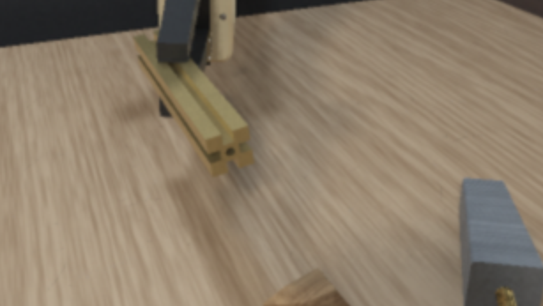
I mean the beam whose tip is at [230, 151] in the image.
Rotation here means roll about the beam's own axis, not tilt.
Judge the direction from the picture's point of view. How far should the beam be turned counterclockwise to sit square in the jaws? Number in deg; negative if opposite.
-8.0
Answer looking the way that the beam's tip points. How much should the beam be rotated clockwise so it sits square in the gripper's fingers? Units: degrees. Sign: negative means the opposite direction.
-8.0
